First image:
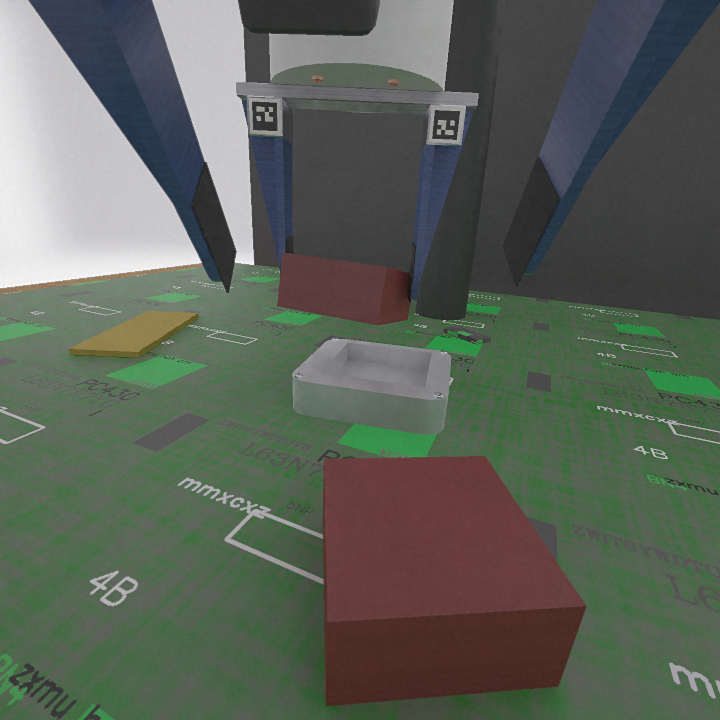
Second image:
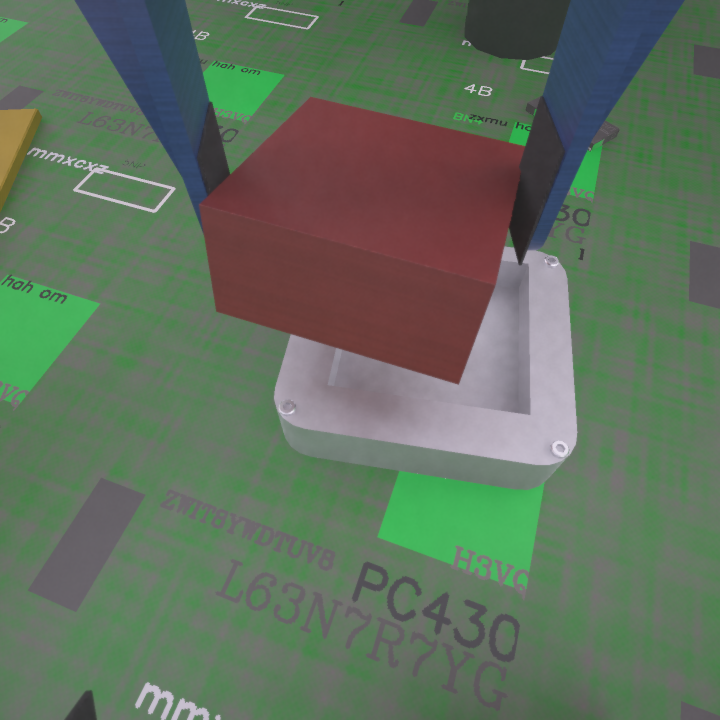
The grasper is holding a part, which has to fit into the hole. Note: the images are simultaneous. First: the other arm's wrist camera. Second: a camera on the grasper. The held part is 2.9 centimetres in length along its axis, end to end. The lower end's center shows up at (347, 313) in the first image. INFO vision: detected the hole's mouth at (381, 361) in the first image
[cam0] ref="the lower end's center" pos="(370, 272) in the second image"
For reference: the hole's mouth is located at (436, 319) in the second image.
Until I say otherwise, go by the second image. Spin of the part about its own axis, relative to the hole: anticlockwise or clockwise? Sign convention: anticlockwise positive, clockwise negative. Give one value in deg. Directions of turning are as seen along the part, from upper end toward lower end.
-8.8
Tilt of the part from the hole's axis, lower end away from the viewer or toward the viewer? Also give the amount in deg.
9.7° toward
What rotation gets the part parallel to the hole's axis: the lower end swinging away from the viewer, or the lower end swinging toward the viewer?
Away
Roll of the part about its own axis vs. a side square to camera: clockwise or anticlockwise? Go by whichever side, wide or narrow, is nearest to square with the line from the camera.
Clockwise
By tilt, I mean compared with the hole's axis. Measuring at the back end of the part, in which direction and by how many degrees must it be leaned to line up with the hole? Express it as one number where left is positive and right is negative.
+3.6°
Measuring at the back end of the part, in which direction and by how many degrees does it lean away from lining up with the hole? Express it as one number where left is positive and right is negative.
-3.6°
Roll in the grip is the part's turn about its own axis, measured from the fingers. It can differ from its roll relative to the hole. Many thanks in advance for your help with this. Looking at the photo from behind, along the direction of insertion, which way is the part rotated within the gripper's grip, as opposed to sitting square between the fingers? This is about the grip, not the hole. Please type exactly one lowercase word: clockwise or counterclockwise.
clockwise
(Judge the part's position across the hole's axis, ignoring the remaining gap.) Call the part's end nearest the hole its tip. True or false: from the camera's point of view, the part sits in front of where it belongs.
True
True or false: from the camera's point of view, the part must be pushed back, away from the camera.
True
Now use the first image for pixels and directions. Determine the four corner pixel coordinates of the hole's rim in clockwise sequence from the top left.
(347, 342), (432, 352), (424, 387), (320, 372)
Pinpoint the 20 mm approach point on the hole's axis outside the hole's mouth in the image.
(383, 332)
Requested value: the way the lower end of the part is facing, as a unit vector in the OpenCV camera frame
[-0.15, 0.97, 0.20]
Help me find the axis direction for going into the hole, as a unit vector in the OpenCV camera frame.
[-0.05, 0.93, 0.35]
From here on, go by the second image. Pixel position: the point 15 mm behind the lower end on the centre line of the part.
(377, 224)
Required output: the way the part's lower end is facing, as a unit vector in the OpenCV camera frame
[-0.09, 0.66, 0.74]
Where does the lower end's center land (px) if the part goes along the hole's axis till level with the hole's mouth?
(368, 341)
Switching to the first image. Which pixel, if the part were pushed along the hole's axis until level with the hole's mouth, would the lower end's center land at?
(345, 364)
